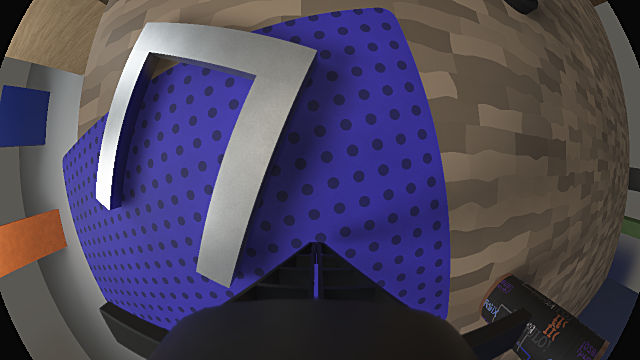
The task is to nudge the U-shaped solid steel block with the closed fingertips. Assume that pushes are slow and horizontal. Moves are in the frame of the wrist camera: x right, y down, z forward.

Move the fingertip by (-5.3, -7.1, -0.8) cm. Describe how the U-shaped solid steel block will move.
It slides, and turns counterclockwise by about 10° (seen from above).

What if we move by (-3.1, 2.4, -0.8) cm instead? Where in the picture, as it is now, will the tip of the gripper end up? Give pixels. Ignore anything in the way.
(262, 288)
